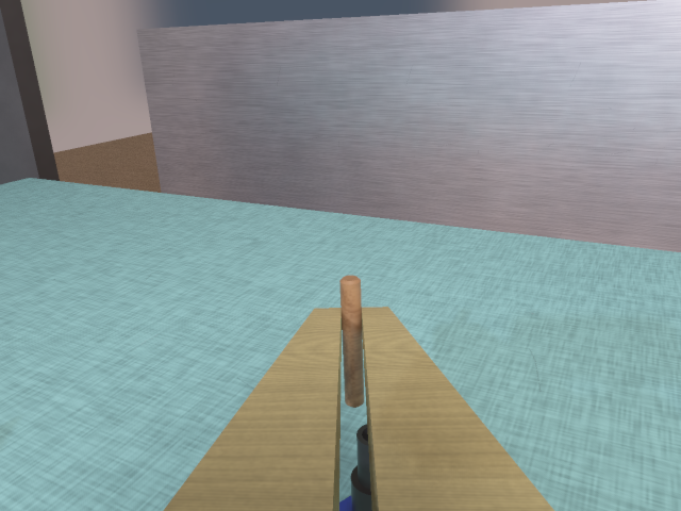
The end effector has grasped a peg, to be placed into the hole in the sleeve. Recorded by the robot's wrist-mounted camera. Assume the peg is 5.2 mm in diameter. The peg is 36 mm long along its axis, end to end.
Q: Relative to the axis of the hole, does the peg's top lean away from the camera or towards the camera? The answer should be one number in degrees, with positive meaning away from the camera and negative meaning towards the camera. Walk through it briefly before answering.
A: If it were straight, the peg would be seen about 54° from end-on
It's seen about 55° from end-on
Its top leans 55 - 54 = 1° away from the camera, so its lower end points towards the camera
Answer: 1
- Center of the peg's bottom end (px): (354, 403)
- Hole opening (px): (374, 434)
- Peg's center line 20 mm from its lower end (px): (352, 336)
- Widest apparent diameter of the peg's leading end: 14 px
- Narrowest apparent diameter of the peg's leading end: 8 px
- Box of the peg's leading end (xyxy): [347, 399, 361, 407]
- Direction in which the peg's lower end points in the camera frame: [0.04, 0.94, 0.34]

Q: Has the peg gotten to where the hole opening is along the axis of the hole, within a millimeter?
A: No
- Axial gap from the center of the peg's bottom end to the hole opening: 10.0 mm
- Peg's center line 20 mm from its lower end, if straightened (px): (352, 337)
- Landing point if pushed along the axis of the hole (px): (355, 434)
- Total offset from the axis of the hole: 5.2 mm
